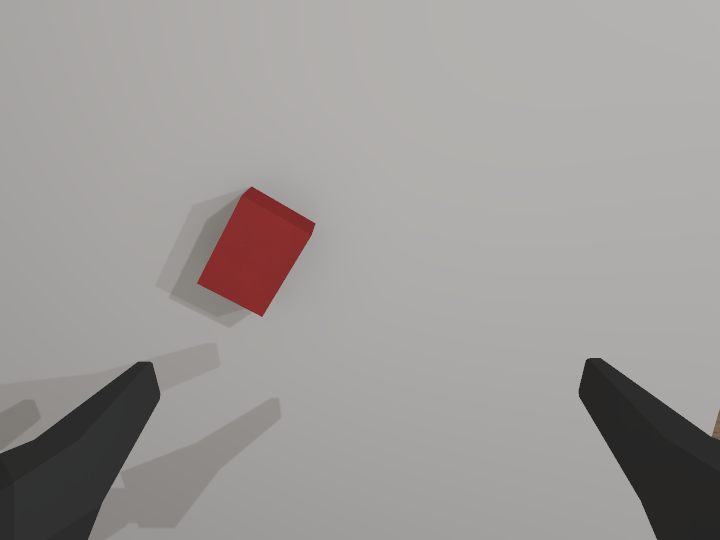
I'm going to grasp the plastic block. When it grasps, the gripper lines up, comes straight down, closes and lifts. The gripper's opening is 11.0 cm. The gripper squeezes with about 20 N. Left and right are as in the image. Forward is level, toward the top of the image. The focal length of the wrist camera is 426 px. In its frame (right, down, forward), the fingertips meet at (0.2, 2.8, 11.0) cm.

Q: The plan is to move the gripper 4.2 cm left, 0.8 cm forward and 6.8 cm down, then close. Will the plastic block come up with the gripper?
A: Yes.

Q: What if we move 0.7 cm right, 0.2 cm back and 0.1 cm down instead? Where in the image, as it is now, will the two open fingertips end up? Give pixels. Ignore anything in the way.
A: (187, 383) and (607, 381)

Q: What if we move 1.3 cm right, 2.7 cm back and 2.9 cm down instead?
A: (245, 389) and (563, 387)

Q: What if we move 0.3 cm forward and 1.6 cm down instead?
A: (178, 335) and (558, 332)
